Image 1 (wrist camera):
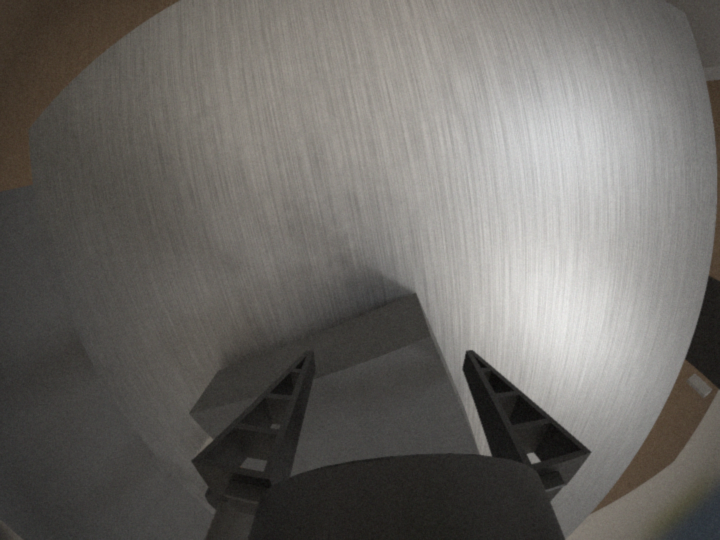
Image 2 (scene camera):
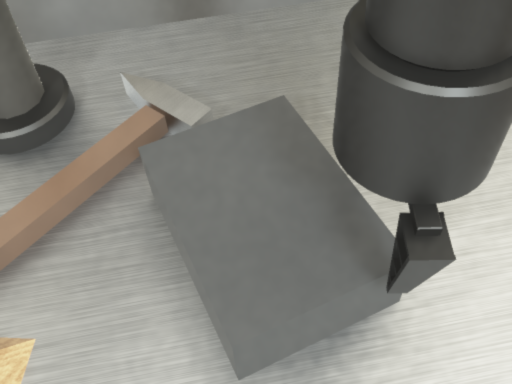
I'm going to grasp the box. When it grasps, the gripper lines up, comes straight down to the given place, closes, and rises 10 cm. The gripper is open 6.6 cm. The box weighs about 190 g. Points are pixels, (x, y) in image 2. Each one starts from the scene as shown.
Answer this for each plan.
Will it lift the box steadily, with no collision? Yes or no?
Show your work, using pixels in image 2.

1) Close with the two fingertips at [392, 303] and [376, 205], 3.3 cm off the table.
Way in: clear.
The fingers overlap it by 1.4 cm from their tips.
They meet a corner or a slope.
That's too steep for friction to hold.
Answer: No

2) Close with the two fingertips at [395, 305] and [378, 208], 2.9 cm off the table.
Way in: clear.
The fingers overlap it by 1.9 cm from their tips.
They meet a corner or a slope.
That's too steep for friction to hold.
Answer: No
